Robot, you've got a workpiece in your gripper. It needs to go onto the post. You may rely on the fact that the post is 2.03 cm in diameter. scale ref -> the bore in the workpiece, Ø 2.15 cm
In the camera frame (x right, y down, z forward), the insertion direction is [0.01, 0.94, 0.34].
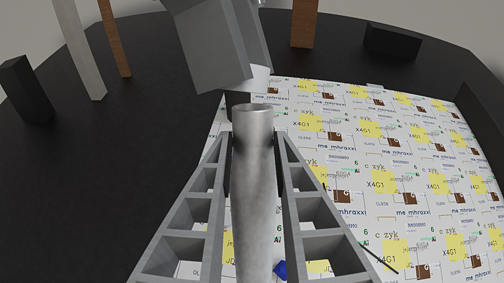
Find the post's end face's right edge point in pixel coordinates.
[272, 106]

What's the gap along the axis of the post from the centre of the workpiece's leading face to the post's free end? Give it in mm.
8.1 mm

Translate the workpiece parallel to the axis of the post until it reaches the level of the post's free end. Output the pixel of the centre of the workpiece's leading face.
[239, 107]

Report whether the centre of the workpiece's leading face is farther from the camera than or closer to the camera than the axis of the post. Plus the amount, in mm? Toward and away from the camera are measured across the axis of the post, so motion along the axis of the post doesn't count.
Can't tell exactly from this view: somewhere between 8.0 mm closer and 2.0 mm farther. I'd look again from closer, or from another side.

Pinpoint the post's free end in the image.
[252, 106]

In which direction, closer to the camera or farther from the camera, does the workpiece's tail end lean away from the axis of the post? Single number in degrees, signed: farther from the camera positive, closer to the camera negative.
8

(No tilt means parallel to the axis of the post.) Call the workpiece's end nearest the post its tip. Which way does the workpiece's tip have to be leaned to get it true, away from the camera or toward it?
Away

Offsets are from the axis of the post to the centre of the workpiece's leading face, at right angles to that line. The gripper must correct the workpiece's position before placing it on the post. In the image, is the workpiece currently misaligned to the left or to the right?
To the left

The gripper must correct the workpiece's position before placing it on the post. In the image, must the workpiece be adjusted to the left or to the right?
To the right

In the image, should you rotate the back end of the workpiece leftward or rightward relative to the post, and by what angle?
Leftward, 8°

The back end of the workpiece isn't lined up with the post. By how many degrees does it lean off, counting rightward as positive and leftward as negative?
+8°

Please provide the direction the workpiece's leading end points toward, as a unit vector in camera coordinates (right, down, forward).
[-0.13, 0.97, 0.21]

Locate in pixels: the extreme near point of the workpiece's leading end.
[238, 91]

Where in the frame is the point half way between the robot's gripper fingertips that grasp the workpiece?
[241, 81]

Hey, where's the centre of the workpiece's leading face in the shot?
[239, 90]

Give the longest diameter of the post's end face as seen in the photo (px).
41

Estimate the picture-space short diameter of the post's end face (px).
8

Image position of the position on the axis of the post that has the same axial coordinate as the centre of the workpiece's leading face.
[252, 90]

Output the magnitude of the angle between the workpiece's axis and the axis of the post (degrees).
11
